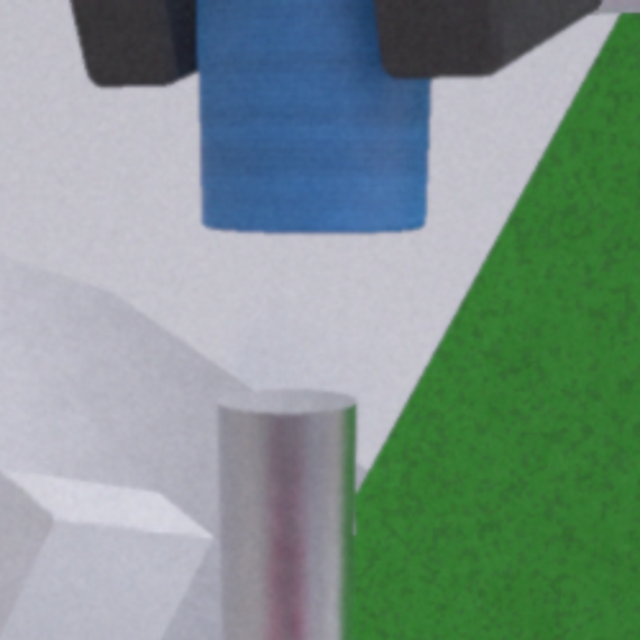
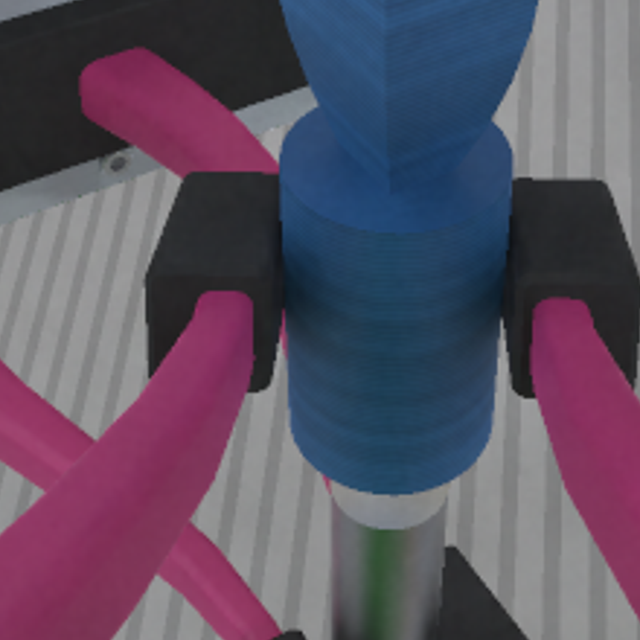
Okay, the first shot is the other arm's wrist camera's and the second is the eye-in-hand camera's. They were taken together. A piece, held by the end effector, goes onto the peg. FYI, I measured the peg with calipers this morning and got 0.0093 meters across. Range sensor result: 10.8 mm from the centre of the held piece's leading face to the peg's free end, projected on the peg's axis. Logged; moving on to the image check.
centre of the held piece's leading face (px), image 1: (313, 227)
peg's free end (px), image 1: (287, 400)
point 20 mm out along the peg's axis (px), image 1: (287, 71)
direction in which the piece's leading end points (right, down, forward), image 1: [0.00, 0.94, 0.34]
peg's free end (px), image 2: (389, 480)
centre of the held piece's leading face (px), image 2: (390, 415)
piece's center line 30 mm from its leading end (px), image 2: (398, 73)
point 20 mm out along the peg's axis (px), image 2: (396, 294)
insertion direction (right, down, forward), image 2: [-0.02, 0.81, 0.59]
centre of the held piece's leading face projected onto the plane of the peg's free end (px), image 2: (387, 511)
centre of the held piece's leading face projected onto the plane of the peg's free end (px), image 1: (312, 394)

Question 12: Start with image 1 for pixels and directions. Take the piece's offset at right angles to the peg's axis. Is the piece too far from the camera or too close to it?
Too far from the camera, by 2.4 mm.

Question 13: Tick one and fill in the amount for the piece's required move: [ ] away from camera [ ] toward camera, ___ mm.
Toward camera, 2.4 mm

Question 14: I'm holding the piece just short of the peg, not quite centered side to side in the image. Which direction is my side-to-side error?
Rightward.

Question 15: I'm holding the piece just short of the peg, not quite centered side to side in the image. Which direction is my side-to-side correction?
Leftward.
